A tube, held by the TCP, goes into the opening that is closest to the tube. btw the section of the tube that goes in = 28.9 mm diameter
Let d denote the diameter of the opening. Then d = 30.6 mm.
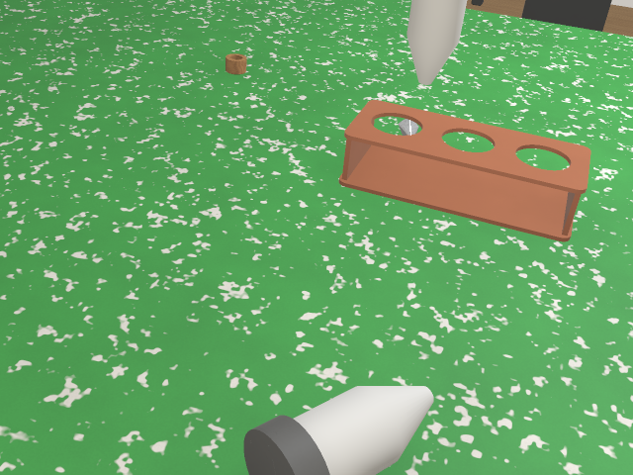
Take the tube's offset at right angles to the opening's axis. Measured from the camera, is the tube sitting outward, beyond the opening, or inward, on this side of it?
Outward

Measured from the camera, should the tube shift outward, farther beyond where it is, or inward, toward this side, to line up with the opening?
Inward

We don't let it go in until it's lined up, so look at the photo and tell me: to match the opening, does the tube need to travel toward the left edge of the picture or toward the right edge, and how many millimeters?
Toward the left edge, 12 mm

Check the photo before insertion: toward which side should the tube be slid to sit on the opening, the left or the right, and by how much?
The left, 12 mm
